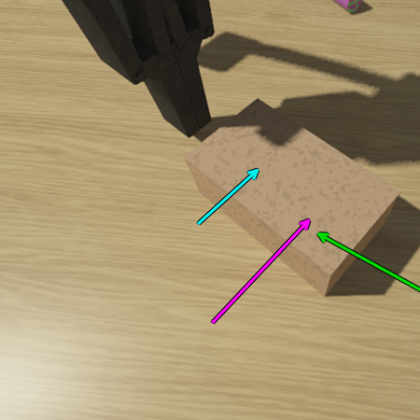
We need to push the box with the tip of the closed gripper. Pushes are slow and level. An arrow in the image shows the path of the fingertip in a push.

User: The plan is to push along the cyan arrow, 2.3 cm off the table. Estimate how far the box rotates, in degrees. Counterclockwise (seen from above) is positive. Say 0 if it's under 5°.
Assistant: -21
